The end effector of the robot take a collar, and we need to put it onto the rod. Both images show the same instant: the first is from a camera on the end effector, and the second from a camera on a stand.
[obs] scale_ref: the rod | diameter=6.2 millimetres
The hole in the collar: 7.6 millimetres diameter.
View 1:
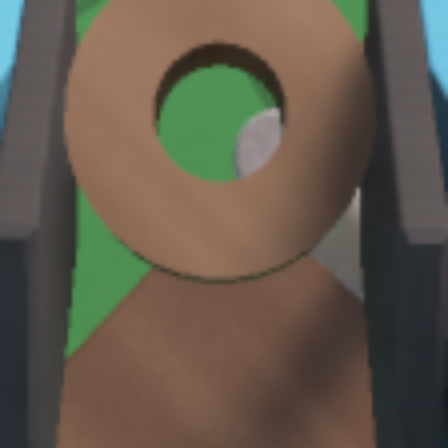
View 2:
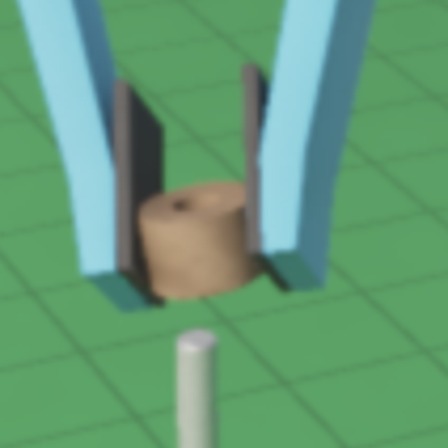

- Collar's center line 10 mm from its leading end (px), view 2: [199, 216]
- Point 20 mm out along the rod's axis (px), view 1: [229, 102]
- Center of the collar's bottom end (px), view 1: [219, 130]
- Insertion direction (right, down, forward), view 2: [-0.03, 0.96, 0.28]
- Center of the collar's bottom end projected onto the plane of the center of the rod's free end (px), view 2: [211, 338]
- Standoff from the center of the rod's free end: 10.3 mm
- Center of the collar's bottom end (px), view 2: [210, 277]
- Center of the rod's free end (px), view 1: [278, 156]
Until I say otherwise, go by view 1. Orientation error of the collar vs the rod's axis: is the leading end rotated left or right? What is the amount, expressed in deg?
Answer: 9° left
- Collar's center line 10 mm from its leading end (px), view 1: [219, 115]
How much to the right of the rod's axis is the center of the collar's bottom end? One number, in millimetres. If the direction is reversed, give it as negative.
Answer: -2.2
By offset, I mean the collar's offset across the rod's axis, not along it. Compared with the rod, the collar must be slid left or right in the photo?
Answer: Right
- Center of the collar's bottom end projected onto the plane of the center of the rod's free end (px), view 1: [245, 156]
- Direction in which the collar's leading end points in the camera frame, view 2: [0.14, 0.97, 0.20]
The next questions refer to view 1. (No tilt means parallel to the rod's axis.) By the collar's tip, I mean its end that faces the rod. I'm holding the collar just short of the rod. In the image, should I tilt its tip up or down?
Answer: Down
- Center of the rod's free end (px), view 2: [197, 338]
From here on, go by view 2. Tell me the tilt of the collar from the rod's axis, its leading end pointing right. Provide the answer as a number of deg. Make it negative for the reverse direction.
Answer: 9
